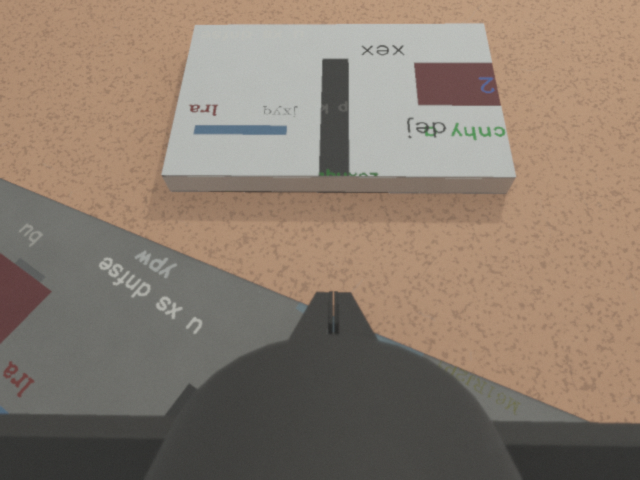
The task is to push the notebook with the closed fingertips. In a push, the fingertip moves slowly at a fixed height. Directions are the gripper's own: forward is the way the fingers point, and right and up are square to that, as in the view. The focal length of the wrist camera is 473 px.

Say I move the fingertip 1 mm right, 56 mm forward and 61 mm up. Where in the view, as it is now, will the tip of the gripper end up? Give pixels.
(337, 118)

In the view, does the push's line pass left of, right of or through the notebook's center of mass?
Through it

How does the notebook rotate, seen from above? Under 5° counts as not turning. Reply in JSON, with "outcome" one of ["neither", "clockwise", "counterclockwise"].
{"outcome": "neither"}
